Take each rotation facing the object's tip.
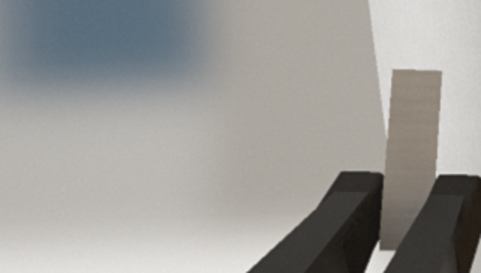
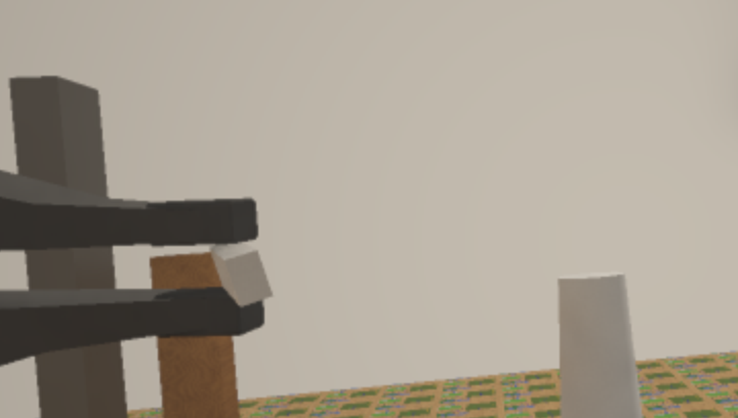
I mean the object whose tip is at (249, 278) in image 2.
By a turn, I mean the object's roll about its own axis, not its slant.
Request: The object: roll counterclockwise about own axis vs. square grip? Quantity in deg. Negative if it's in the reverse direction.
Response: 13.6

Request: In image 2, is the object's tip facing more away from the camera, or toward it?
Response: Toward
